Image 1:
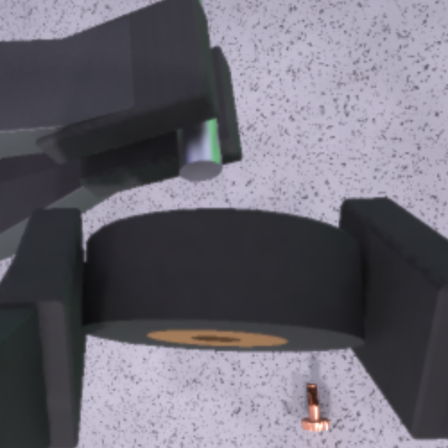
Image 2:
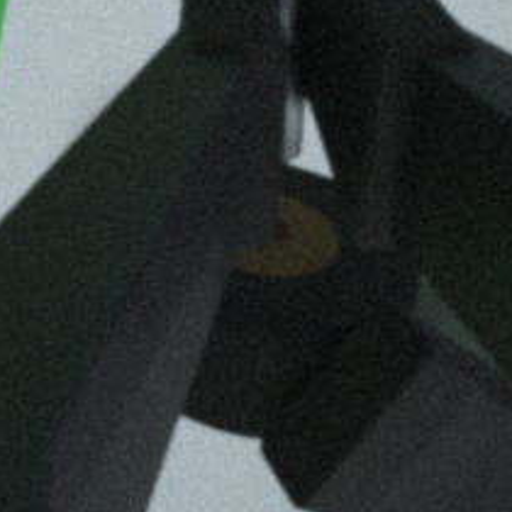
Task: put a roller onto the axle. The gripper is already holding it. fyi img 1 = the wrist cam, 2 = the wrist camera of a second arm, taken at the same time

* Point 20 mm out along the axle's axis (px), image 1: (211, 281)
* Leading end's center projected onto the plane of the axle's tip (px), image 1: (209, 170)
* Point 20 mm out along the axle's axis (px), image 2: (265, 266)
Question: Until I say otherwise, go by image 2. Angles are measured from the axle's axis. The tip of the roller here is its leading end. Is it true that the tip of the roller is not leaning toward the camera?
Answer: Yes
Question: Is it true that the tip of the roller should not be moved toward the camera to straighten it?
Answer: No
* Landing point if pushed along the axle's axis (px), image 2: (267, 140)
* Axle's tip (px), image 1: (200, 171)
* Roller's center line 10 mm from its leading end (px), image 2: (253, 290)
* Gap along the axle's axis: 14 mm
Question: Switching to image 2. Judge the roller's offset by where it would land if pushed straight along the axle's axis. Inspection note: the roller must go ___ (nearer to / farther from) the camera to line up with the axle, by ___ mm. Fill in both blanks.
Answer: Nearer to, 1 mm
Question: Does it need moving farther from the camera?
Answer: No.
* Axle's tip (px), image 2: (273, 146)
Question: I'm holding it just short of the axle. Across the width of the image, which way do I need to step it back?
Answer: To the right.
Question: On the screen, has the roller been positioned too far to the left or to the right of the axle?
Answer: It has been positioned too far to the left.
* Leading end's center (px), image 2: (262, 228)
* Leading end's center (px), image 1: (217, 248)
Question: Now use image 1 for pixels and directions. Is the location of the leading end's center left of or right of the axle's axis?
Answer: Right
